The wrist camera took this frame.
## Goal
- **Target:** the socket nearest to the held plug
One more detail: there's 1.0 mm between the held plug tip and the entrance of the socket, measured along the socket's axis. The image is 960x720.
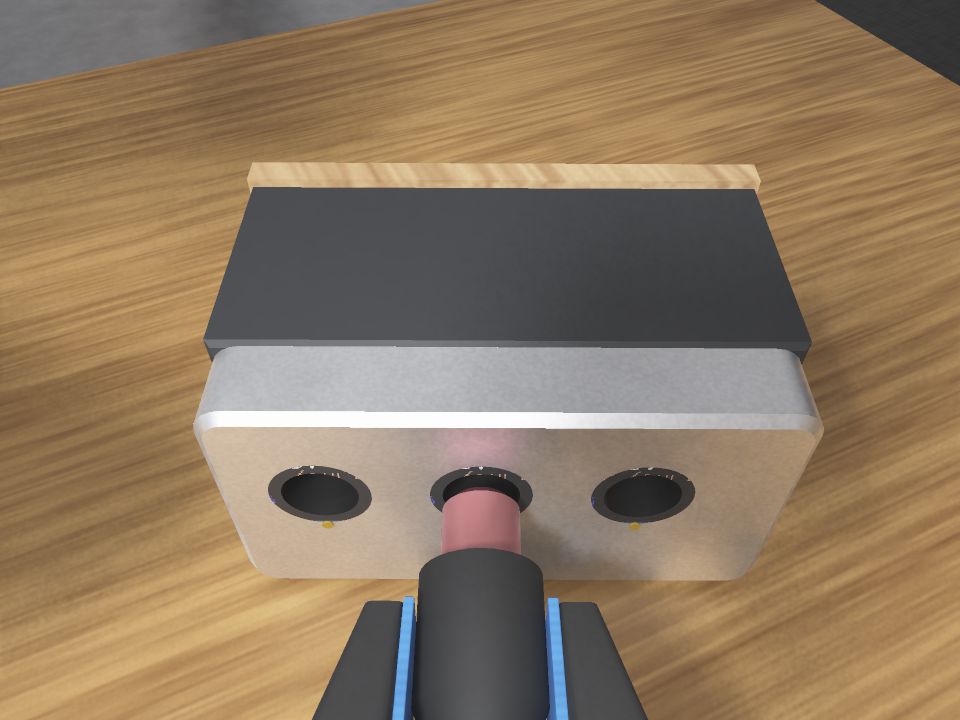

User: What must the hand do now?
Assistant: It's lined up and straight, so slide it straight in.
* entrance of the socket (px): (481, 495)
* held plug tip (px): (481, 501)
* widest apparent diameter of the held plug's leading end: 53 px
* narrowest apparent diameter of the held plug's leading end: 29 px
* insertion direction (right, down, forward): [0.01, -0.74, 0.67]
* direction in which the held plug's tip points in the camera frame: [0.00, -0.74, 0.67]
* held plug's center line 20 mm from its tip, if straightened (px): (480, 615)
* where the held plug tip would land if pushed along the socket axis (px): (481, 496)
